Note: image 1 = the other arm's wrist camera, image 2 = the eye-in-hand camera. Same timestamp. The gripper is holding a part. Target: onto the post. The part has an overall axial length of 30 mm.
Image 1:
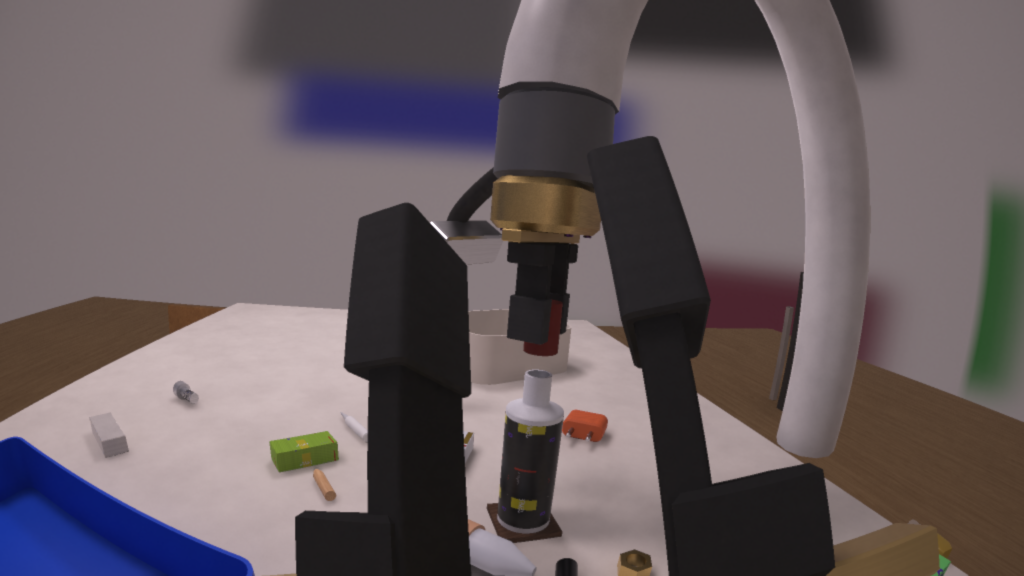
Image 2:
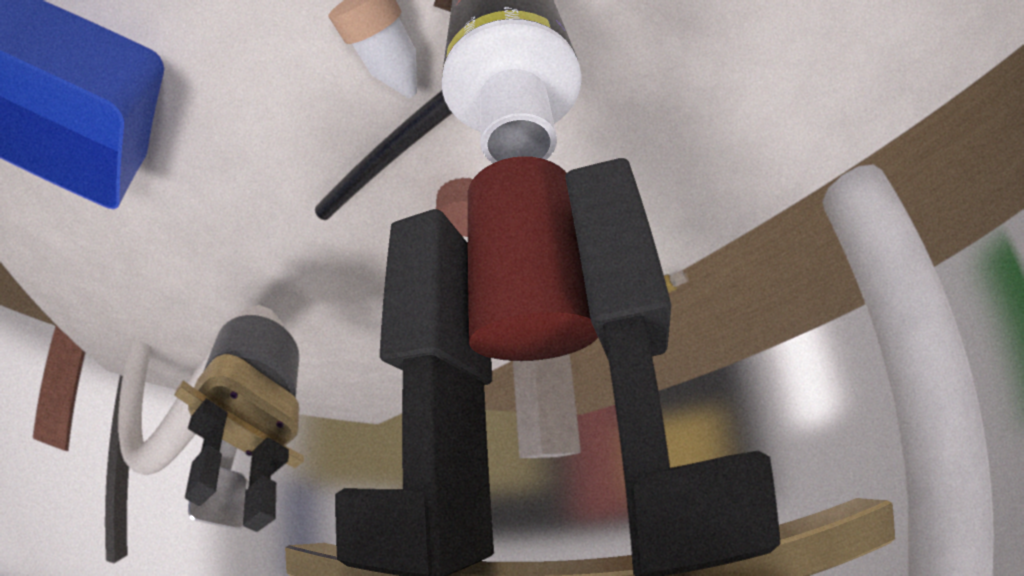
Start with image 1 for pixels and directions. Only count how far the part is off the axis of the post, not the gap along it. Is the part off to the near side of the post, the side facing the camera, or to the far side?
near
